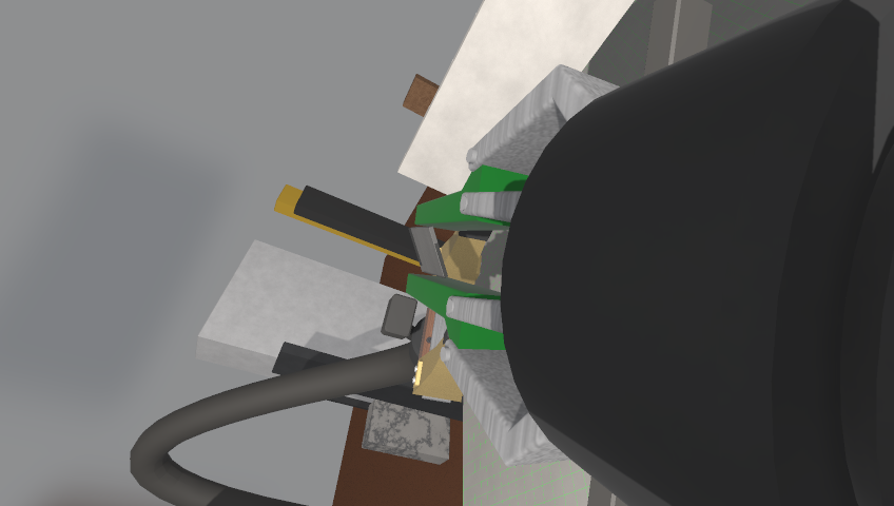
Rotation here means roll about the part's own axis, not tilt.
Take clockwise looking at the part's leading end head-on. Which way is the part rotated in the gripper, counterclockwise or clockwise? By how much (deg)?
Clockwise, 26°
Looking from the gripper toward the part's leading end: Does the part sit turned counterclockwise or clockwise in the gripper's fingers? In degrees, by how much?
Counterclockwise, 26°
